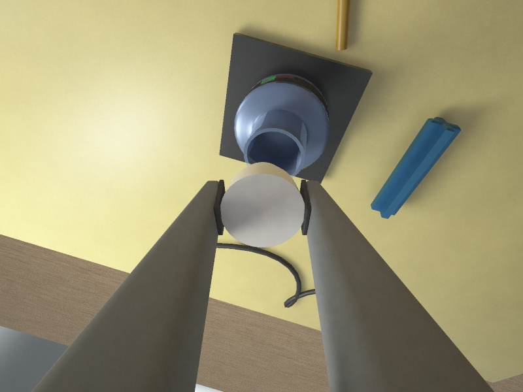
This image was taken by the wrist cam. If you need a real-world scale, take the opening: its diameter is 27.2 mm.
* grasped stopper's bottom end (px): (262, 185)
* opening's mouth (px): (273, 157)
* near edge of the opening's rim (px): (280, 132)
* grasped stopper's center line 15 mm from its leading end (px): (262, 202)
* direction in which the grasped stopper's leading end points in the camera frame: [0.00, -0.45, 0.90]
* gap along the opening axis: 27.1 mm
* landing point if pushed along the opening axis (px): (272, 152)
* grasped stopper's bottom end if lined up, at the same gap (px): (264, 189)

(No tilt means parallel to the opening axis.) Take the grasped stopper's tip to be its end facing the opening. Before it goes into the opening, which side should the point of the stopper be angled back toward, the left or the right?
It should be angled back toward the right.

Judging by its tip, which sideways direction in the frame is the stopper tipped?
Left

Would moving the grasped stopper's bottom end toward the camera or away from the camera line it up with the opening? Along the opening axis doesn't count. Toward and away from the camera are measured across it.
away

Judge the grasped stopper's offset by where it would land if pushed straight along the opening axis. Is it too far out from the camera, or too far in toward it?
Too far in toward the camera, 2.1 mm.

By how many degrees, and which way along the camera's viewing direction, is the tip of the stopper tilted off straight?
15° away from the camera
